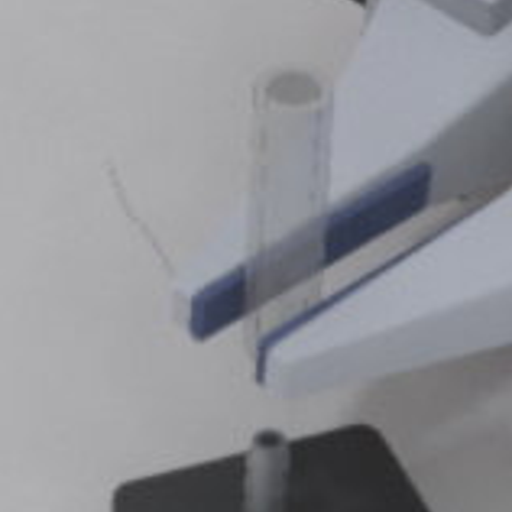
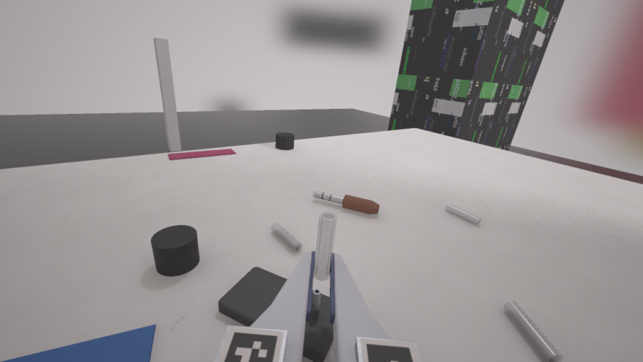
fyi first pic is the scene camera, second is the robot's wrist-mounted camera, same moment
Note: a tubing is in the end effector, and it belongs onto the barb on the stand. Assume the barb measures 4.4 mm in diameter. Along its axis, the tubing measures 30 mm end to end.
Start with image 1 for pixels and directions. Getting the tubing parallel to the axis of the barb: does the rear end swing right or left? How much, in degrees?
2° right
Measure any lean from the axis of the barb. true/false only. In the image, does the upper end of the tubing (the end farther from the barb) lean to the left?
true
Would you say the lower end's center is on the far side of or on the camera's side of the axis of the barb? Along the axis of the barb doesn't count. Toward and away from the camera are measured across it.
far side
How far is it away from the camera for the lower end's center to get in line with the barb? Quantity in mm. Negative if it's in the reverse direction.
-1.8
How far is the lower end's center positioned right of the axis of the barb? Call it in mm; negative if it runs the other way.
0.2
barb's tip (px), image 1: (269, 440)
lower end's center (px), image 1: (280, 344)
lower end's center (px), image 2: (321, 275)
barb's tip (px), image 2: (317, 291)
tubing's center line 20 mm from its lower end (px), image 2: (325, 237)
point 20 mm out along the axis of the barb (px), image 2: (320, 256)
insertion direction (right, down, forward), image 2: [-0.09, 0.92, 0.39]
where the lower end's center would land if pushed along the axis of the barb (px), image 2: (319, 294)
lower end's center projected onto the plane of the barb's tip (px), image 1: (272, 428)
